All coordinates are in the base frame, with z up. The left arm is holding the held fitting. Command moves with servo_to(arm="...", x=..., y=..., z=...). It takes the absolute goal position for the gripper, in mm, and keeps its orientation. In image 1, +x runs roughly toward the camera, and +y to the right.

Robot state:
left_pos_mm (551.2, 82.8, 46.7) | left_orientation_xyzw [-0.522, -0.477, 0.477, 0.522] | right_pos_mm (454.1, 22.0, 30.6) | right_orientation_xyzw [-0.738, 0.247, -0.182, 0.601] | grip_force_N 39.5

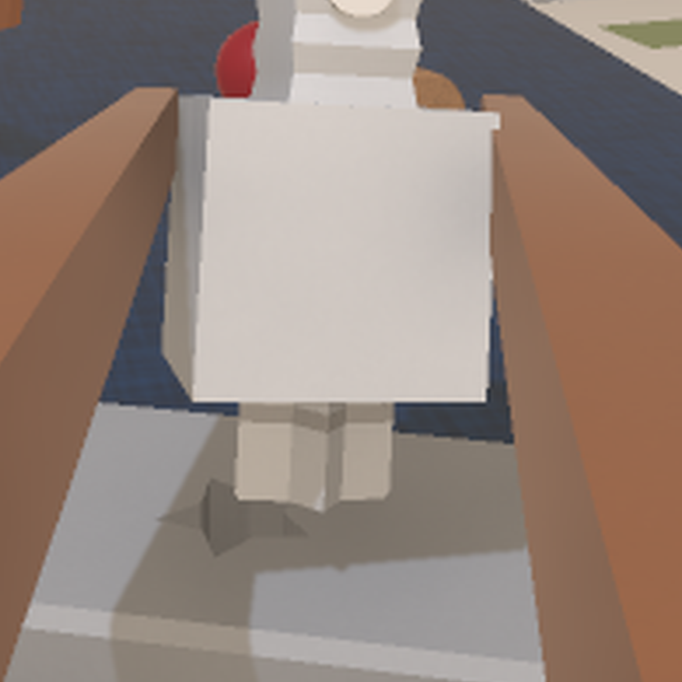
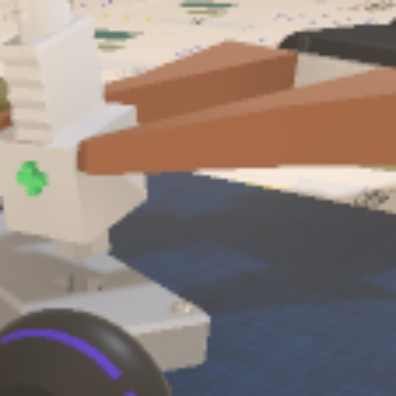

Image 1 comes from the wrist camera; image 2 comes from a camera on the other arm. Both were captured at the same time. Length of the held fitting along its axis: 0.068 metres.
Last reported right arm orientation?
[-0.738, 0.247, -0.182, 0.601]

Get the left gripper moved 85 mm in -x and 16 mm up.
servo_to(arm="left", x=466.2, y=82.8, z=62.7)
